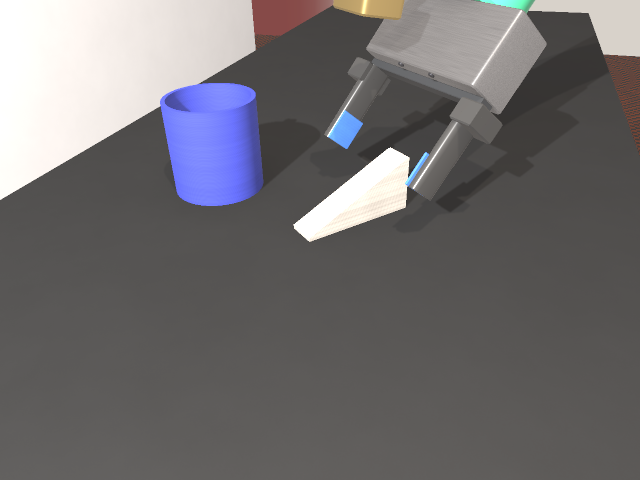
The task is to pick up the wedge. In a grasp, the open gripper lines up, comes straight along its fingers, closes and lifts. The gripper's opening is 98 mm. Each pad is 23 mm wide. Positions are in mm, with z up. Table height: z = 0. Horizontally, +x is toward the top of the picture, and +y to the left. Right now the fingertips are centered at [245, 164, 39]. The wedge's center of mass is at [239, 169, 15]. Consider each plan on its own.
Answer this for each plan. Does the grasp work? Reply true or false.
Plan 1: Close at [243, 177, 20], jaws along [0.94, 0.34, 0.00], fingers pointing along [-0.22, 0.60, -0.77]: true
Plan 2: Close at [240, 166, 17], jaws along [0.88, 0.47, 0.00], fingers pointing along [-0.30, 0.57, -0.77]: true
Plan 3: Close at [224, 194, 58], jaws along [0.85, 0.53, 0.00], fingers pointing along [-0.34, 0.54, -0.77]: false
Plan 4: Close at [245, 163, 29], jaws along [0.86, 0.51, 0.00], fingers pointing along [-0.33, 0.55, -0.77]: true
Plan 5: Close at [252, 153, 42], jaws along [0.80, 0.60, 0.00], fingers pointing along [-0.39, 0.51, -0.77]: true
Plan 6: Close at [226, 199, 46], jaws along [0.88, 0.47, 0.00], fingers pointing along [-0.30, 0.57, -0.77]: false
